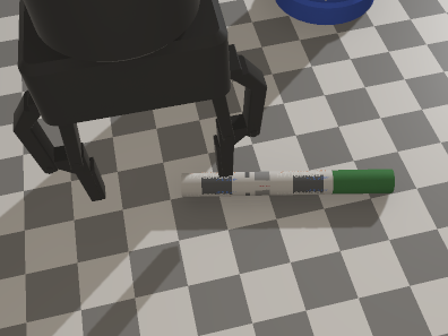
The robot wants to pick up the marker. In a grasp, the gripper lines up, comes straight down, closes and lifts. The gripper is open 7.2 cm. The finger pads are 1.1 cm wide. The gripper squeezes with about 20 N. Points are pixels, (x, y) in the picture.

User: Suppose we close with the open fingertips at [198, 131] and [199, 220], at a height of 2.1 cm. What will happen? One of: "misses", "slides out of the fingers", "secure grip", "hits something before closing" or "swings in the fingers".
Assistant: misses
